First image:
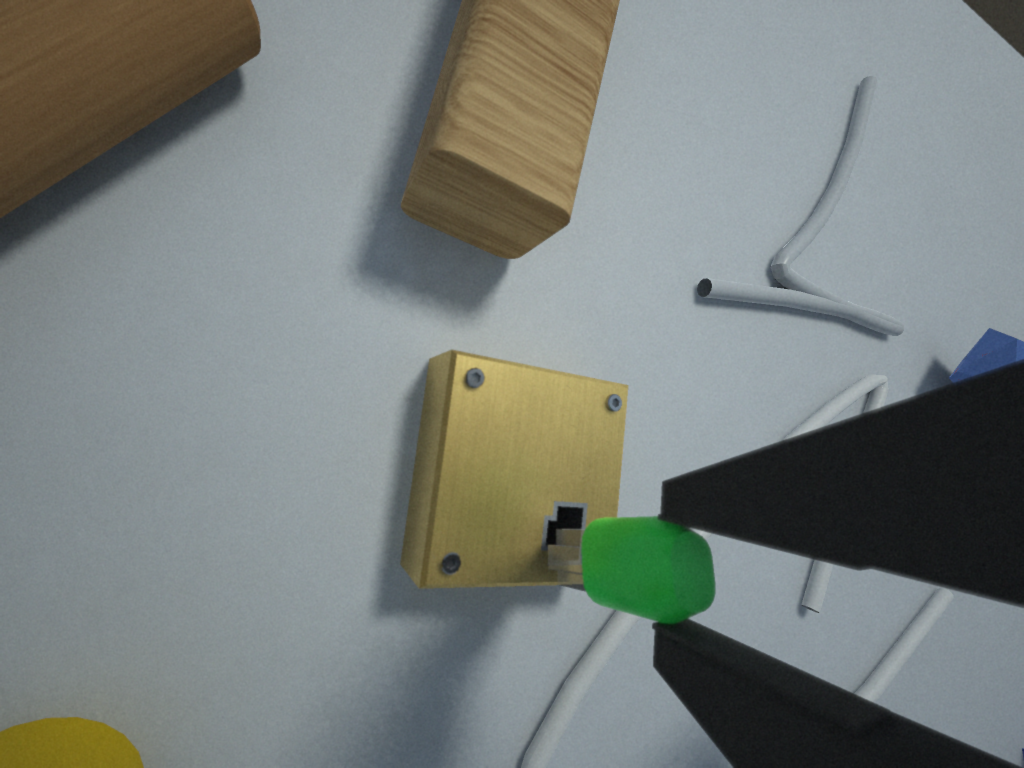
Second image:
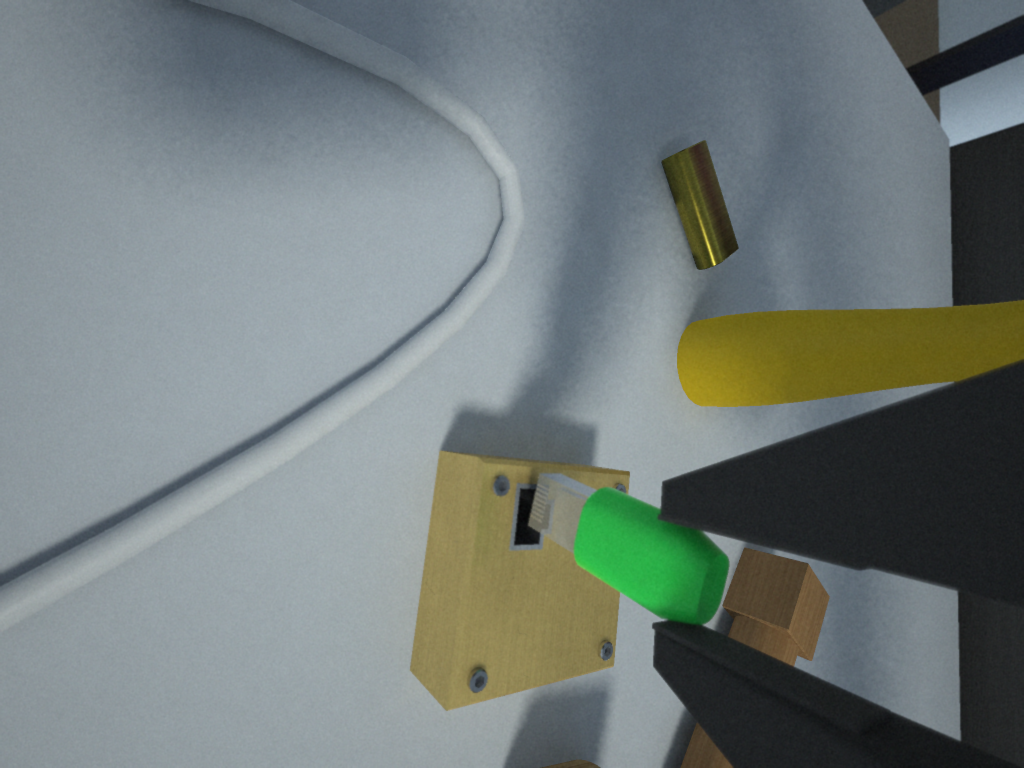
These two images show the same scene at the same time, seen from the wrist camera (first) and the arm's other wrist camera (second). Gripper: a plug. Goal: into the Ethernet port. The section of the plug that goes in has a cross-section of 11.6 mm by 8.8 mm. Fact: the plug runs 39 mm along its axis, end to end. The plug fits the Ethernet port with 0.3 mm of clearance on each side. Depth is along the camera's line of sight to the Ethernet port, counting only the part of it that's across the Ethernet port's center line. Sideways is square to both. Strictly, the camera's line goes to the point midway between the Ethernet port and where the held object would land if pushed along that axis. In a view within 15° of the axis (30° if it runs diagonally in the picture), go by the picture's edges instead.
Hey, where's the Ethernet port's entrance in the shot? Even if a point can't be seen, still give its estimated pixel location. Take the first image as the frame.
(568, 533)
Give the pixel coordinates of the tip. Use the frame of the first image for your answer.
(569, 556)
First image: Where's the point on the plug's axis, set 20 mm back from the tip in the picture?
(620, 562)
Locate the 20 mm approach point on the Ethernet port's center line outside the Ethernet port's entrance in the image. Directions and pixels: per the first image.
(623, 556)
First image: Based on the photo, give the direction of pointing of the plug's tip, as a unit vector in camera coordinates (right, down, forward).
[-0.37, 0.27, 0.89]
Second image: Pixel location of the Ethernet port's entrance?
(529, 516)
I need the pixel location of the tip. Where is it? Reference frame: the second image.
(543, 498)
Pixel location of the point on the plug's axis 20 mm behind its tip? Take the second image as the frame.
(615, 537)
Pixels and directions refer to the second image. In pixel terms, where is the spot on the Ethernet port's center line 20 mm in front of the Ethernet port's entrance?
(595, 537)
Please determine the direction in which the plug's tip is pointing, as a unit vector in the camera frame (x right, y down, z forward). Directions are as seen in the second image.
[-0.62, -0.17, 0.76]
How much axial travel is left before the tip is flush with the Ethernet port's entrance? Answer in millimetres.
3.0 mm
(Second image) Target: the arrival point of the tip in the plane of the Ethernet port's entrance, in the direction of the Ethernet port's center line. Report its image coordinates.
(535, 496)
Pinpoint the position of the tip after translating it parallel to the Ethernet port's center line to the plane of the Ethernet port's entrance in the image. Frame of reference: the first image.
(562, 553)
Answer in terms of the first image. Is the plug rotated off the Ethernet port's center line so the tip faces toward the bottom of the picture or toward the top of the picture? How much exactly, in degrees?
9° down
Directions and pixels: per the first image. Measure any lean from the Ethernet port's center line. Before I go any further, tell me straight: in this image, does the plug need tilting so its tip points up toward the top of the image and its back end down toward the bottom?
Yes
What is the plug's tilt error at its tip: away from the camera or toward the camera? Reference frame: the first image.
The tip is off by 8° away from the camera.
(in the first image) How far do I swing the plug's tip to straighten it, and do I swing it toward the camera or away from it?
8°, toward the camera
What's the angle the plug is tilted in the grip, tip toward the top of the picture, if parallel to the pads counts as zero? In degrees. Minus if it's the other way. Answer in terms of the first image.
-12
